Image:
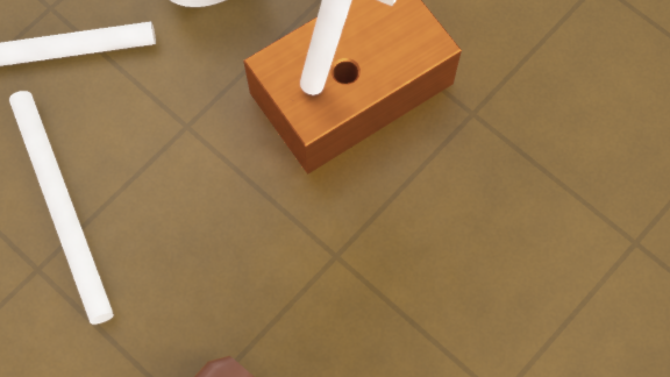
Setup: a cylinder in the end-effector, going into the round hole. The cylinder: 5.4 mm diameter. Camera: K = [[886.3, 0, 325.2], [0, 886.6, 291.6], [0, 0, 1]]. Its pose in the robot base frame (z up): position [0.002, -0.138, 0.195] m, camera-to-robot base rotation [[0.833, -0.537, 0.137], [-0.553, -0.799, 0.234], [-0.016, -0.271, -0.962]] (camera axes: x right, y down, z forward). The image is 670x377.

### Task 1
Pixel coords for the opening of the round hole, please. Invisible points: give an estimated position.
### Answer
(345, 71)
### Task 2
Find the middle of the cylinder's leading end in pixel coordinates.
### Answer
(311, 83)
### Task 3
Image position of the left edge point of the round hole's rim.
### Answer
(333, 71)
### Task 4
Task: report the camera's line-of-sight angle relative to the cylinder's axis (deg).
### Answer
31
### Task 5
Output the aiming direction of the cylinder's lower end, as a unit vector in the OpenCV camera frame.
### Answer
[-0.17, 0.29, 0.94]
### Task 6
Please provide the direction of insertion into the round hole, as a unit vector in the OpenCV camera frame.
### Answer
[0.02, 0.27, 0.96]
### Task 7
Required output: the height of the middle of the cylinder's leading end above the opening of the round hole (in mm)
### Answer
1.5
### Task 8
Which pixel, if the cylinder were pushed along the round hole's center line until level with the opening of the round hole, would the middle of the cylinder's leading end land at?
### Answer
(312, 87)
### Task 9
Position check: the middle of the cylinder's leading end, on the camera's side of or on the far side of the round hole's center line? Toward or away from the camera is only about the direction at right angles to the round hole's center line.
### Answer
camera's side
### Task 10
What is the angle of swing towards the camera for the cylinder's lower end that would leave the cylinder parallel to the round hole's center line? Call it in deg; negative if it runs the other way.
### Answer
-1
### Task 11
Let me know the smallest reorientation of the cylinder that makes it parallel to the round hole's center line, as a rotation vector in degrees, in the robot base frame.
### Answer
[-5, -9, 0]
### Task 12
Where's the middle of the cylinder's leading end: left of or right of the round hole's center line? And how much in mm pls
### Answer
7.6 mm left
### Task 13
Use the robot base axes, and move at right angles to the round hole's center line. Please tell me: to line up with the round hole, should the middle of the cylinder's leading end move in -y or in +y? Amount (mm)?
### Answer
0.9 mm -y
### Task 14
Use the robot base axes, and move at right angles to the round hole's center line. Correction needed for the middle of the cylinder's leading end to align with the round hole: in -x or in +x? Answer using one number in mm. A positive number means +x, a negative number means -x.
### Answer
8.5
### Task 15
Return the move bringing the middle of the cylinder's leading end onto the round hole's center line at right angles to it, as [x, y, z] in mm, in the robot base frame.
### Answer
[8.5, -0.9, 0.0]
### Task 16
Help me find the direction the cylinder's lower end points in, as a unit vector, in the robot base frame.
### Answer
[-0.16, 0.08, -0.98]
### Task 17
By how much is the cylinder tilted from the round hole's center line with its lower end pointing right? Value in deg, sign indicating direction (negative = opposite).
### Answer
-10
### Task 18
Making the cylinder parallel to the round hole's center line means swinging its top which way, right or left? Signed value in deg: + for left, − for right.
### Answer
10
